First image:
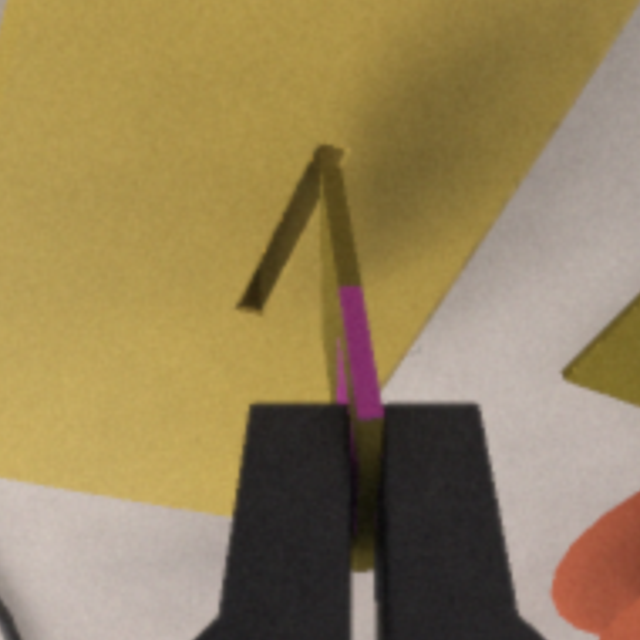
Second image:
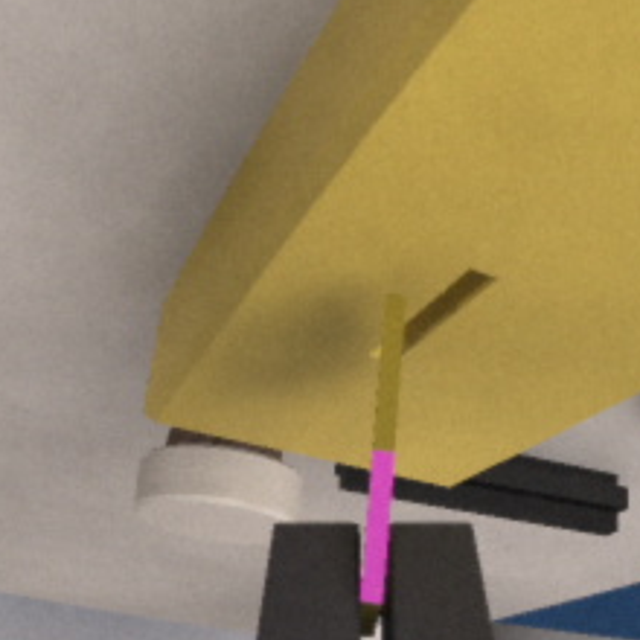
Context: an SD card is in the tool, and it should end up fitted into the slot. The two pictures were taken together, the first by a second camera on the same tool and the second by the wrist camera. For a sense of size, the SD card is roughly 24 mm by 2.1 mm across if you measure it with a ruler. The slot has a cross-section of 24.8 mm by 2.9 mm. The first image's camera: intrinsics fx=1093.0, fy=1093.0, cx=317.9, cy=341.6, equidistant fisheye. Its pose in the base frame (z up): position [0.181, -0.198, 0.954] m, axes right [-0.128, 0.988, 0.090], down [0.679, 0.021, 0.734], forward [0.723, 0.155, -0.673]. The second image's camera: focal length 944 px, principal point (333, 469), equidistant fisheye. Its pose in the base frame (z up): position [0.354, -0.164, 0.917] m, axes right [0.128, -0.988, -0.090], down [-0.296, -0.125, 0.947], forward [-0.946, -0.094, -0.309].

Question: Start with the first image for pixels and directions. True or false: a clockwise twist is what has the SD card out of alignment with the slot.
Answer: False
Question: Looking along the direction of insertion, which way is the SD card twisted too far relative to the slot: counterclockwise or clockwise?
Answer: counterclockwise
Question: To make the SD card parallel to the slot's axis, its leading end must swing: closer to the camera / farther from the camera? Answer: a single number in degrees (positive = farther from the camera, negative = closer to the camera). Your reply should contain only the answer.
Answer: 0
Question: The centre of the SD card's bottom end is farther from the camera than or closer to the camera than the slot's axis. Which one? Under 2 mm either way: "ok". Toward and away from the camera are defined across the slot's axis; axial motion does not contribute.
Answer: ok
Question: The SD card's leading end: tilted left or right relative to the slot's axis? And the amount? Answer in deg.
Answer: 0 degrees
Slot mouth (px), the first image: (289, 234)
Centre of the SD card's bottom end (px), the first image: (330, 254)
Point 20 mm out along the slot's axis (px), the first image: (304, 373)
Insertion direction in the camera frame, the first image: [-0.09, -0.73, 0.67]
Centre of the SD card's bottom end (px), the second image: (390, 343)
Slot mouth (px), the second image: (427, 319)
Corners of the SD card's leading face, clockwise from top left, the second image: (385, 292), (406, 294), (394, 384), (377, 383)
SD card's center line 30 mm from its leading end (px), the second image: (369, 603)
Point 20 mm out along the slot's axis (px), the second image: (417, 484)
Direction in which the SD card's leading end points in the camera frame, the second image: [0.09, -0.95, 0.30]
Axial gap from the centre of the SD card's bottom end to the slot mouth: 0.35 cm
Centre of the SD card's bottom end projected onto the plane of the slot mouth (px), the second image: (392, 316)
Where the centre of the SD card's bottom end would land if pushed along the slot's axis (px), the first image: (327, 232)
